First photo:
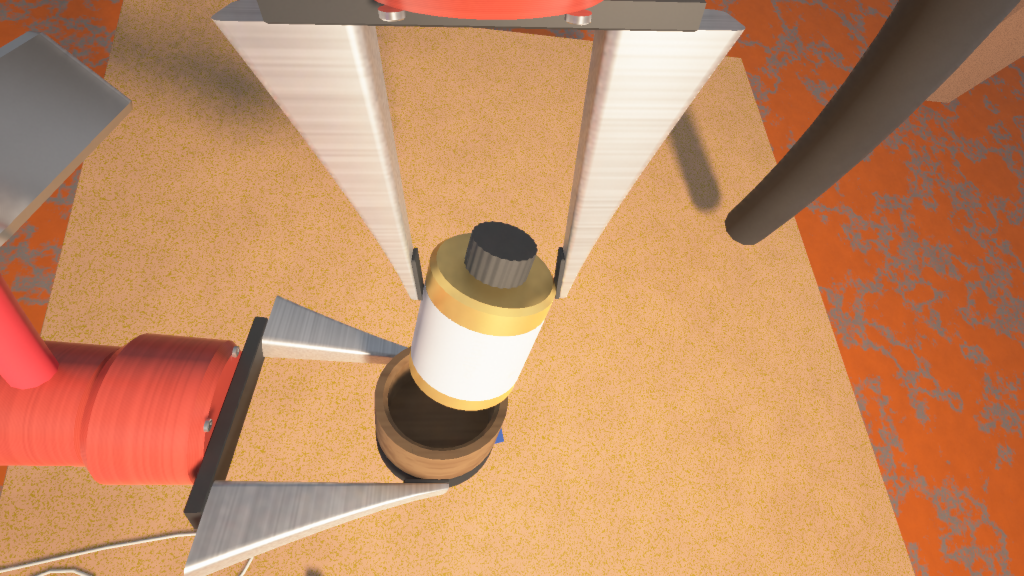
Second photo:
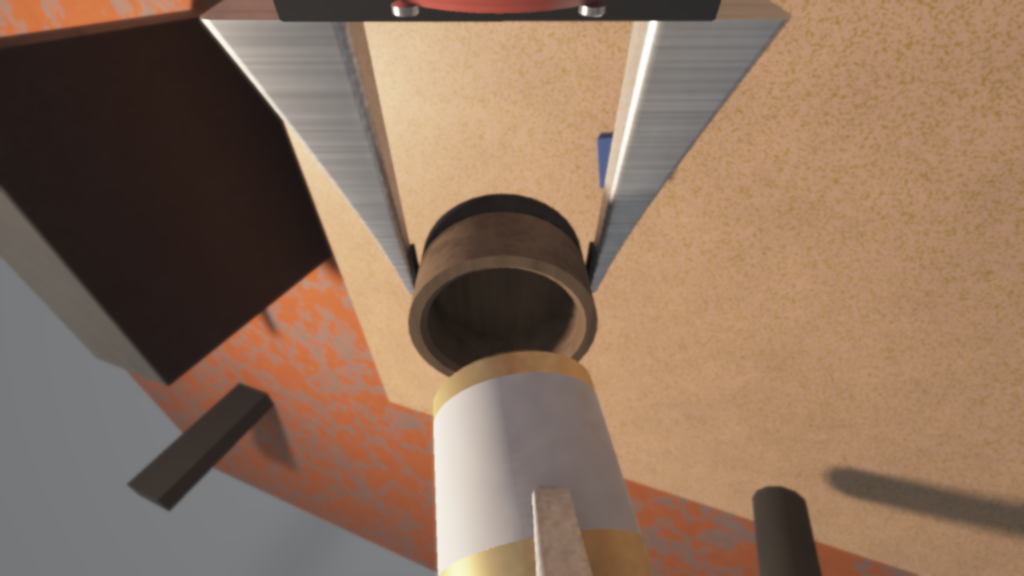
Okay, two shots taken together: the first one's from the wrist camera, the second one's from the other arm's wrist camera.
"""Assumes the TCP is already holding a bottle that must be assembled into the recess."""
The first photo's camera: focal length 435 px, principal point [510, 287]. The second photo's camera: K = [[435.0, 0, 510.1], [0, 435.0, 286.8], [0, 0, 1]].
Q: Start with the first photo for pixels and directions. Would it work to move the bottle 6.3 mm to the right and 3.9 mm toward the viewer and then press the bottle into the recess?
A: Not yet. That move goes the wrong way. Tilt the bottle's back end 4 degrees to the left and 8 degrees toward the viewer, pivoting on its leading end. Shift the bottle 6.3 mm to the left and 3.9 mm toward the viewer. Then push it straight in.
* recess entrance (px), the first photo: [443, 393]
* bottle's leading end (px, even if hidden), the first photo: [463, 366]
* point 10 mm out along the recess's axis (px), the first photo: [445, 382]
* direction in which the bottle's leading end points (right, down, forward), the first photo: [-0.28, 0.75, 0.59]
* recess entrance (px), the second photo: [503, 331]
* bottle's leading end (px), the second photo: [512, 393]
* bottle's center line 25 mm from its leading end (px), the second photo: [527, 476]
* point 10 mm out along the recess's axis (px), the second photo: [503, 355]
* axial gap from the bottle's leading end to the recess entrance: 19.1 mm
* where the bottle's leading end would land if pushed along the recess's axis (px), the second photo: [511, 345]
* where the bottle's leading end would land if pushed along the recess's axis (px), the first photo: [458, 388]
